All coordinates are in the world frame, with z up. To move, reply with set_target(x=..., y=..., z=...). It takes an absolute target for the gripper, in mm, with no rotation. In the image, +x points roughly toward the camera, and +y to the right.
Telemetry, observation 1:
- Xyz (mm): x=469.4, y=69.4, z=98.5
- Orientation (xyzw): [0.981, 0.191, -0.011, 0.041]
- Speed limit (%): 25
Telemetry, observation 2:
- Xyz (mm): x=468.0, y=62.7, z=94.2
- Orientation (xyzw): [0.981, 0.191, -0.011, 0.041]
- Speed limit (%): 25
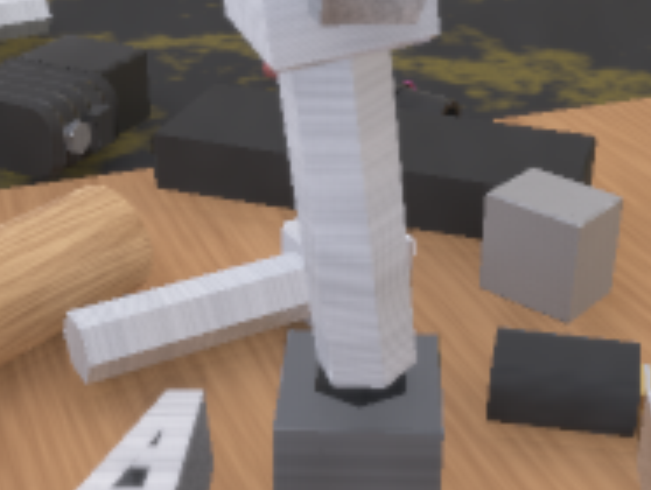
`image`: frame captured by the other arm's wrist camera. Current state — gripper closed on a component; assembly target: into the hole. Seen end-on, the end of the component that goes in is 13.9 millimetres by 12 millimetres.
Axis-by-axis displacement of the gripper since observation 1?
x=-1.4, y=-6.7, z=-4.3
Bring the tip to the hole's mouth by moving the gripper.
set_target(x=465.8, y=62.0, z=89.9)
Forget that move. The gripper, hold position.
set_target(x=468.0, y=62.7, z=94.2)
